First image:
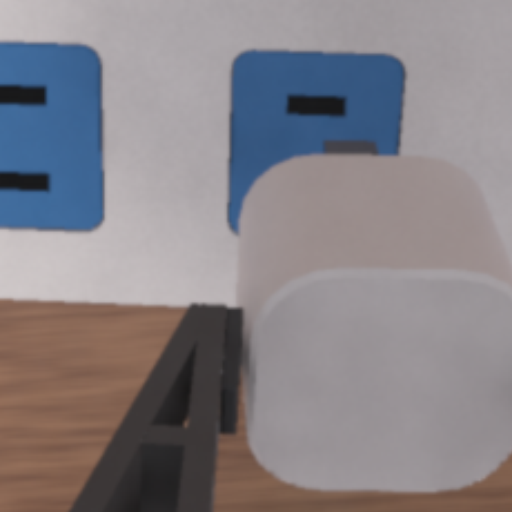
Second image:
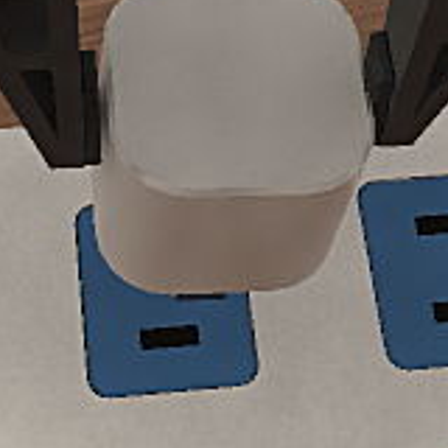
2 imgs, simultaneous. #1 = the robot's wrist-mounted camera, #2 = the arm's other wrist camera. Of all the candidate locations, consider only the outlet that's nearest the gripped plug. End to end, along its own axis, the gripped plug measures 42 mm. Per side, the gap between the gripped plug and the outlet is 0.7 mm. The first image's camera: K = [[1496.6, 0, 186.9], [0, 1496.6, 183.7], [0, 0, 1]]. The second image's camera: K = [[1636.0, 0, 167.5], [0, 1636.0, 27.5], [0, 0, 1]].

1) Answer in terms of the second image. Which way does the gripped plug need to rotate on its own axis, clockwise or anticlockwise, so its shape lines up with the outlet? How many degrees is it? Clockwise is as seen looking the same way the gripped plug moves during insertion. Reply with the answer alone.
anticlockwise, 1 degree

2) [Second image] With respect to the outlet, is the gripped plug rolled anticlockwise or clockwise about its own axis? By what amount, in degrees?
clockwise, 1 degree

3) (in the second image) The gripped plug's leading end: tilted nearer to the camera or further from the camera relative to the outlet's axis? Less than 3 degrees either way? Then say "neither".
neither

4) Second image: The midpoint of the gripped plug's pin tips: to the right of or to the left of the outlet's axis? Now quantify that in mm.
right, 3.5 mm

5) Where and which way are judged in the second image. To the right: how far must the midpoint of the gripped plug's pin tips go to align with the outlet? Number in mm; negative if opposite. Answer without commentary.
-3.5

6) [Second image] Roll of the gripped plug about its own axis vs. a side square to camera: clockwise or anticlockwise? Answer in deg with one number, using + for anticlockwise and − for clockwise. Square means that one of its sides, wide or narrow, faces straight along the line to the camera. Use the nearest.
+19

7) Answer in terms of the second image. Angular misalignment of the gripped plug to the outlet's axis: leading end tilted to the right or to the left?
left

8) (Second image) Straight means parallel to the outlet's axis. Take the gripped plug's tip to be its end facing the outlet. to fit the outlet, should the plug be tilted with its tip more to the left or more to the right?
right

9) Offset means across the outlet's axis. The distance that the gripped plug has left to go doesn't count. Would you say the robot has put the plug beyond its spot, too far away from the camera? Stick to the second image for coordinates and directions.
Yes

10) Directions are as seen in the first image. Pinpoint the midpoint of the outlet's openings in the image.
[314, 149]

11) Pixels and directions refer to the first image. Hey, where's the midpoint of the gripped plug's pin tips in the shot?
[344, 190]

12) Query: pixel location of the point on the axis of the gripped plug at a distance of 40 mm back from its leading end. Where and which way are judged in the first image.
[387, 377]

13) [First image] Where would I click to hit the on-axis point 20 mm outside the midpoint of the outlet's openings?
[315, 223]

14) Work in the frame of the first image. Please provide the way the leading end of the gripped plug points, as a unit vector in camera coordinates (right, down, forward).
[-0.01, -0.46, 0.89]

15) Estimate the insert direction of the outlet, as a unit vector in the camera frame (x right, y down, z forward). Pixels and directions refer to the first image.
[0.07, -0.46, 0.89]

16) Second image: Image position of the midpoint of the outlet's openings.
[164, 292]

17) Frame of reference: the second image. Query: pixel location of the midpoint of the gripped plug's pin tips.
[194, 249]

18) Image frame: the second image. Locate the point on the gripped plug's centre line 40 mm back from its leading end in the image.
[236, 88]

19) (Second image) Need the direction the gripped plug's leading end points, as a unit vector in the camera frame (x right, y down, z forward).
[-0.10, 0.54, 0.84]

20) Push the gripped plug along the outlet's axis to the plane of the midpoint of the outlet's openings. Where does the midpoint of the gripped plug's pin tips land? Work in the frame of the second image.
[191, 287]

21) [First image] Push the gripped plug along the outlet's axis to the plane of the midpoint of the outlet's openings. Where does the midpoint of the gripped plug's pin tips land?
[342, 148]

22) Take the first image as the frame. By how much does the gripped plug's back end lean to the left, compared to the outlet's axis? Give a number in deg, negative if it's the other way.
-4
